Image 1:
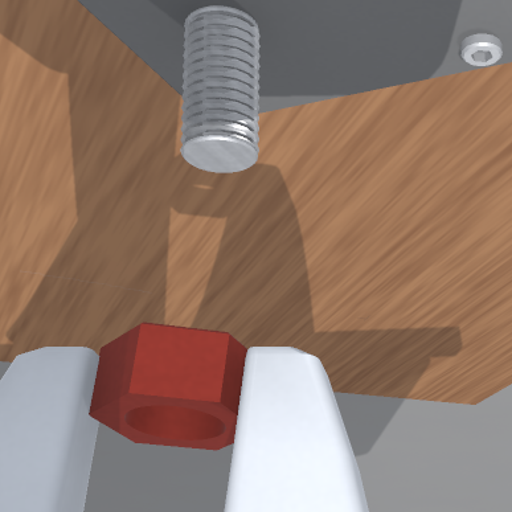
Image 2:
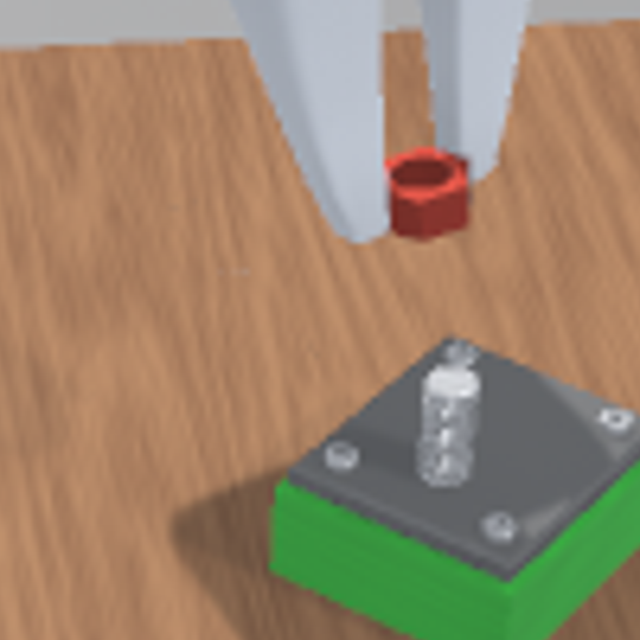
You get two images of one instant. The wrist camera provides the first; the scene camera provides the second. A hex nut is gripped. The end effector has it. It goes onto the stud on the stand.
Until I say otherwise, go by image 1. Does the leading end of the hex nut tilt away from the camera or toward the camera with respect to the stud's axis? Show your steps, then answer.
If it were straight, the hex nut would be seen about 71° from end-on
It's seen about 67° from end-on
Its back end leans 71 - 67 = 4° toward the camera, so its leading end points away from the camera
Final answer: away
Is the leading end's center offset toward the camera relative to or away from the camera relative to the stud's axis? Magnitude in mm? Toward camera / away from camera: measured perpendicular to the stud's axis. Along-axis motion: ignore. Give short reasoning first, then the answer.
Image 1: leading end at [186, 354], stud at [220, 156]
Image 2: leading end at [425, 215], stud at [452, 381]
Let g be the gap along the axis, d the offset away from image 1's camera, and s the offset to the right in image 1
s ≈ -2.7 mm
In image 1 it looks 18.2 mm out along the axis: 0.88 g + 0.47 d + 0.01 s = 18.2
In image 2 it looks 22.6 mm out along the axis: 0.82 g - 0.5 d + 0.29 s = 22.6
Solving: g = 24.4 mm, d = -6.8 mm
Final answer: 6.8 mm toward
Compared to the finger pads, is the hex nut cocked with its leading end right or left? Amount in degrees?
0°
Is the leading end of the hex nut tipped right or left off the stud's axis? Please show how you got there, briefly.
Leading end at [186, 354]
10 mm back along its center line: [170, 457]
If it were straight, that would be at [183, 460]
The difference has a component of 13.1 px left
At about 11.86 px/mm, that's 13.1 / 11.86 = 1.1 mm
Its back end leans asin(1.1 / 10) = 6° that way, so its leading end points right
Final answer: right
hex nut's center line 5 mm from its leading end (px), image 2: [422, 184]
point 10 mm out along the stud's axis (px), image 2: [458, 323]
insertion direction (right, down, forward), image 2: [-0.04, 0.81, 0.58]
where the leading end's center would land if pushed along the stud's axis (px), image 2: [413, 359]
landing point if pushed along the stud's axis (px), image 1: [192, 121]
